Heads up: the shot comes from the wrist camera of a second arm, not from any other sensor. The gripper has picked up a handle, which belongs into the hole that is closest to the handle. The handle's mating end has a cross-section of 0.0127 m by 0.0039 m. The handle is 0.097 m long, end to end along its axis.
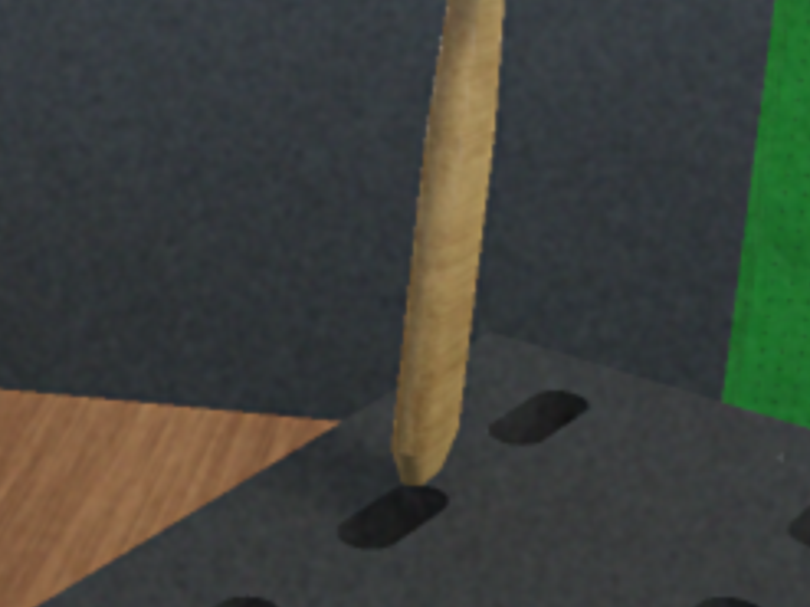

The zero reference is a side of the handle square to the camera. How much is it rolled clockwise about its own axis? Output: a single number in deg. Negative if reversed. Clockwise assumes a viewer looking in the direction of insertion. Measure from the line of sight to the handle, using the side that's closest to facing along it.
17
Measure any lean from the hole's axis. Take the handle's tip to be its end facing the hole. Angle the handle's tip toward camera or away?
away
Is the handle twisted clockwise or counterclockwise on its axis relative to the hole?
Counterclockwise
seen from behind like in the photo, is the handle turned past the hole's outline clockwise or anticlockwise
anticlockwise
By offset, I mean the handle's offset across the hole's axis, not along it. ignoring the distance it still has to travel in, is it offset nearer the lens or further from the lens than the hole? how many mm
further from the lens, 3 mm
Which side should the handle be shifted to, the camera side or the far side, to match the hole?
The camera side, 3 mm.
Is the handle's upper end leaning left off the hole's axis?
No
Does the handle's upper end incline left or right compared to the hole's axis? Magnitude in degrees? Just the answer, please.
Right, 3°
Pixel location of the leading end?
[421, 474]
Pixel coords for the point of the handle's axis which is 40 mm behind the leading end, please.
[466, 84]
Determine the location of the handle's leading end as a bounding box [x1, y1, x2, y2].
[400, 463, 440, 485]
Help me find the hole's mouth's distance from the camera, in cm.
20.9 cm
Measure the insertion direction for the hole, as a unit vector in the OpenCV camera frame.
[0.02, 0.88, 0.47]
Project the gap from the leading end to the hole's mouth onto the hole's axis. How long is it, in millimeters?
3 mm
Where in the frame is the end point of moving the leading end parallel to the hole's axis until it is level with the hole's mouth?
[419, 503]
